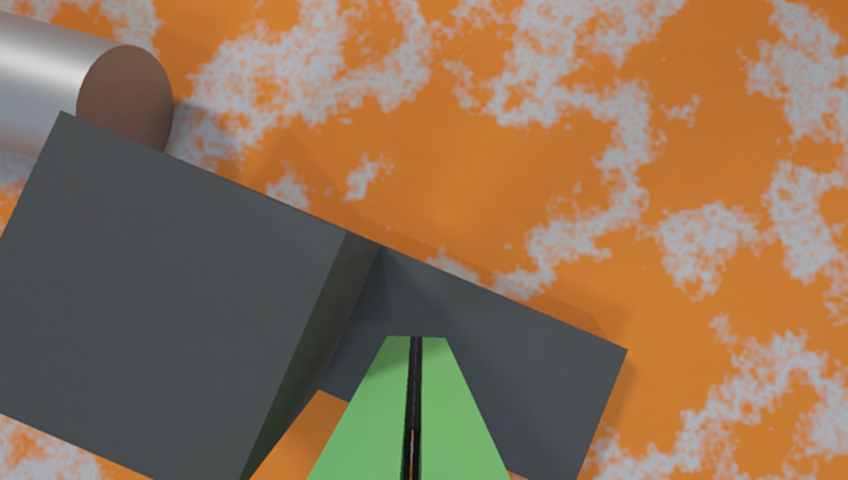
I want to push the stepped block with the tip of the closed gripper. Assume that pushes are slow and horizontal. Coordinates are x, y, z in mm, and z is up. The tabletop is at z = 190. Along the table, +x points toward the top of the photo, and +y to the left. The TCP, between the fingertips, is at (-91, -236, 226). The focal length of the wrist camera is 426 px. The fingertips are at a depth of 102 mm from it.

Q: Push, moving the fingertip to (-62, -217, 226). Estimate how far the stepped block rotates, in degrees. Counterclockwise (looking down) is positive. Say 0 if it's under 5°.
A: 14
